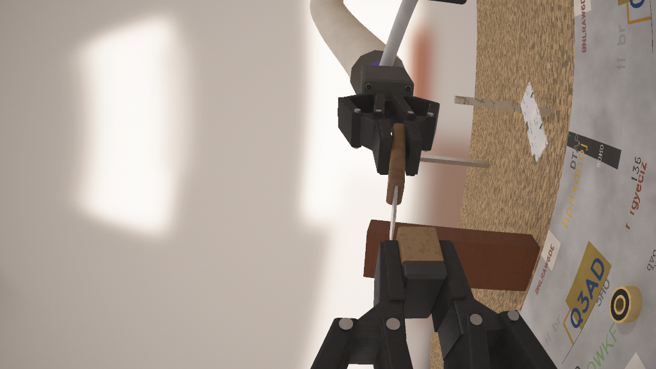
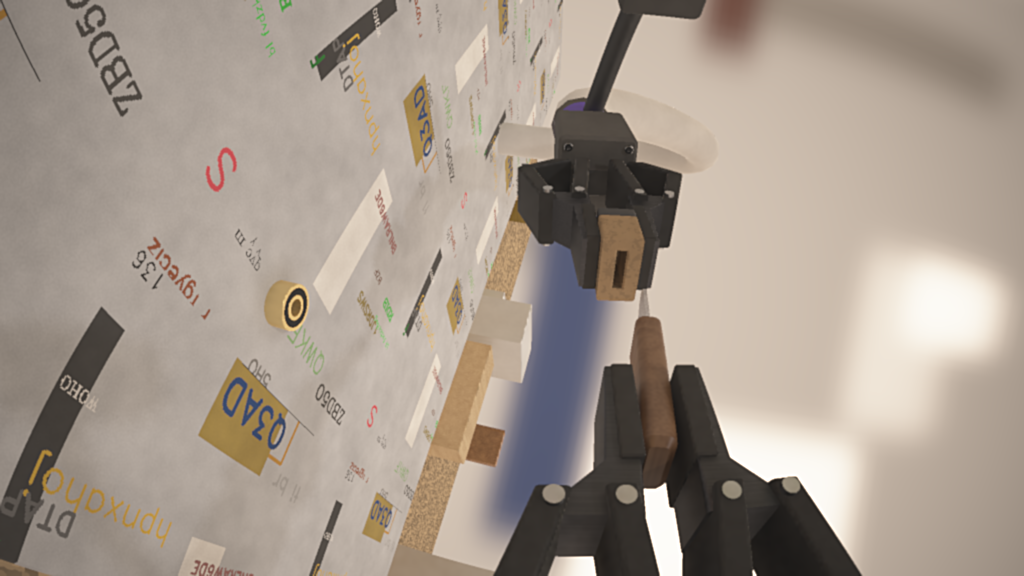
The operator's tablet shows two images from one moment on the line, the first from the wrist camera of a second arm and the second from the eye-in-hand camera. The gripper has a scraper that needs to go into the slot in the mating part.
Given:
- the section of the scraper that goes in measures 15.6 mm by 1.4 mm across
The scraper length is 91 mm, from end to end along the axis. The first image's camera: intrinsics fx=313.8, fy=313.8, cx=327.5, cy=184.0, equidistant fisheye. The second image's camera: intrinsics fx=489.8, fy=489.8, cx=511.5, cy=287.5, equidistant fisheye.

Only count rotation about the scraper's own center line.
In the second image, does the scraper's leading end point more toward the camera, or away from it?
Away
